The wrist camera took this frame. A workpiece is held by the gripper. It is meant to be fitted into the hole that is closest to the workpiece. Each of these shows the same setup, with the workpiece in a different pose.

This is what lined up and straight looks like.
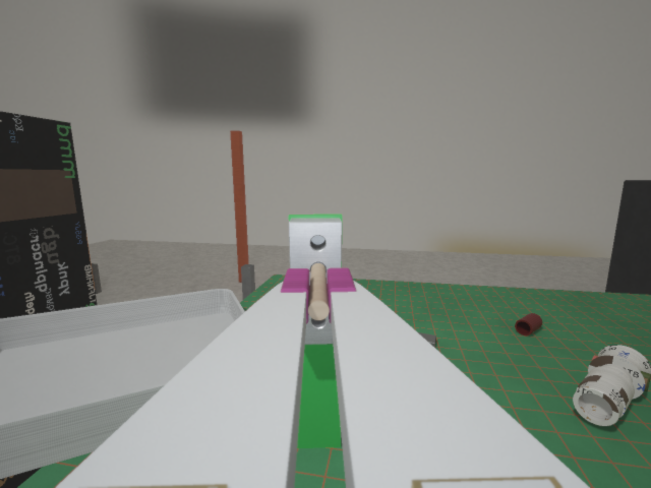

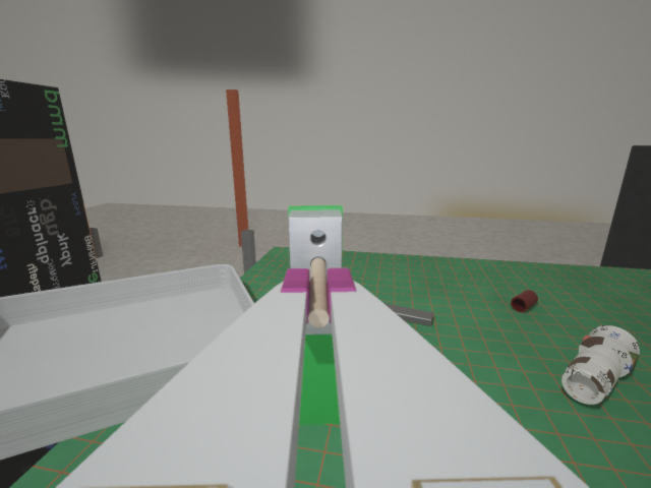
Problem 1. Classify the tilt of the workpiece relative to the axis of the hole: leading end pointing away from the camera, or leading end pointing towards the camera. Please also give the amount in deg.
0°

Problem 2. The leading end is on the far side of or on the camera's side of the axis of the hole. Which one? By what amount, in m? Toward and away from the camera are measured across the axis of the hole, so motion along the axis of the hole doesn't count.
0.0001 m to the camera's side

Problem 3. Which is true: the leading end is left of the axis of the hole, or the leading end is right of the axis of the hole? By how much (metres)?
0.0001 m left

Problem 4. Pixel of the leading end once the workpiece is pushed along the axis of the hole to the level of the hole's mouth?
[318, 264]
